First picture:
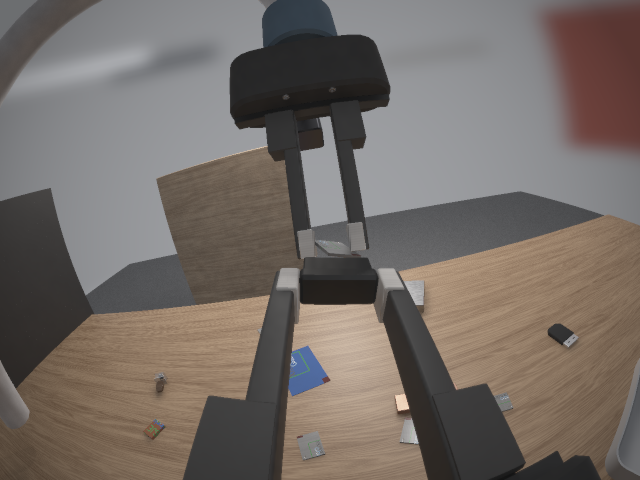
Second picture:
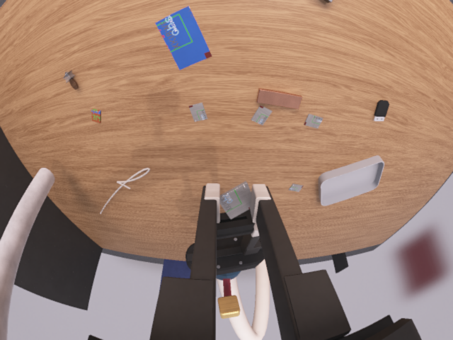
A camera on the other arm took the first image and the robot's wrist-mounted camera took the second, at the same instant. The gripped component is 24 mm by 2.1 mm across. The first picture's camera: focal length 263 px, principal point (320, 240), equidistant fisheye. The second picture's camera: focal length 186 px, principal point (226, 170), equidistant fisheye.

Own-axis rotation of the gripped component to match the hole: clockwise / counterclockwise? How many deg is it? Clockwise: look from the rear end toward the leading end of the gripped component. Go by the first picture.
Clockwise, 13°
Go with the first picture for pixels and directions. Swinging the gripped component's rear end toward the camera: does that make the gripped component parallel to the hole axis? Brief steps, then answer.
Leading end at (345, 255)
30 mm back along its center line: (327, 242)
If it were straight, that would be at (341, 237)
The difference has a component of 1.5 px away from the camera
At about 1.23 px/mm, that's 1.5 / 1.23 = 1.2 mm
Its rear end leans asin(1.2 / 30) = 2° that way, so its leading end points toward the camera
=> Yes
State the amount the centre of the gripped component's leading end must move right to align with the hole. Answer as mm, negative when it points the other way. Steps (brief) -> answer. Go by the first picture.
Leading end at (345, 255), hole at (335, 269)
Gap along the axis ≈ 15.4 mm
Pushed straight in, it lands at (347, 267)
Its miss has a component of 12.1 px right
Scale that way ≈ 1.69 px/mm
Offset = 12.1 / 1.69 = 7.2 mm
=> -7.2
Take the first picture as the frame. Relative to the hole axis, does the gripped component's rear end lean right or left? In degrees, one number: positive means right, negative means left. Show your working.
Leading end at (345, 255)
30 mm back along its center line: (327, 242)
If it were straight, that would be at (341, 237)
The difference has a component of 14.2 px left
At about 1.34 px/mm, that's 14.2 / 1.34 = 10.6 mm
Its rear end leans asin(10.6 / 30) = 21° that way, so its leading end points right
=> -21
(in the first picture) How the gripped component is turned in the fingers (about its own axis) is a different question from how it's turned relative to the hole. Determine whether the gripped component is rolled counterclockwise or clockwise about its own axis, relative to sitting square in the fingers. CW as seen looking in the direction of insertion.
Counterclockwise
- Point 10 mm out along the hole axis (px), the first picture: (334, 261)
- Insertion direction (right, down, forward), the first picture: [0.01, 0.40, -0.92]
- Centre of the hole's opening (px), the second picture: (233, 219)
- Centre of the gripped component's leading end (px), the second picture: (243, 211)
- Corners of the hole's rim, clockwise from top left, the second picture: (219, 220), (246, 215), (246, 218), (220, 222)
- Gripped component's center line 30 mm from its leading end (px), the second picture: (232, 191)
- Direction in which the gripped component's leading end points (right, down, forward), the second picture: [0.32, 0.64, 0.70]
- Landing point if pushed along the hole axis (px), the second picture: (241, 219)
